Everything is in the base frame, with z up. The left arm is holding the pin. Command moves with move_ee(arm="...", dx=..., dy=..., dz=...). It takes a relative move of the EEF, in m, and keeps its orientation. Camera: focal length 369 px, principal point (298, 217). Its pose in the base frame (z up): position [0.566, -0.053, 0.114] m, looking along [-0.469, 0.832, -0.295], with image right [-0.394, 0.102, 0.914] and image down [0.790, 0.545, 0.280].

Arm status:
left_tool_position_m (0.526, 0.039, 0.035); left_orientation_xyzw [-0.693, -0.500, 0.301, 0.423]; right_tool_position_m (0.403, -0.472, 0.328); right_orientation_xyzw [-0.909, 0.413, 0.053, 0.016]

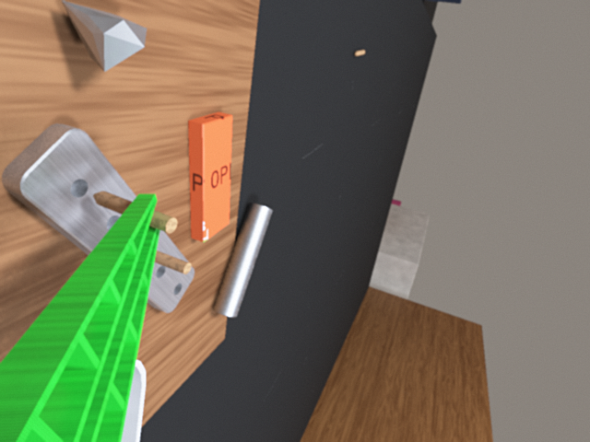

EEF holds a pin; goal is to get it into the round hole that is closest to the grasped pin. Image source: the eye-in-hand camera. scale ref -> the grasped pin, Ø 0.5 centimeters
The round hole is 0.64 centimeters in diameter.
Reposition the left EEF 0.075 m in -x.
move_ee(arm="left", dx=-0.075, dy=0.000, dz=0.000)
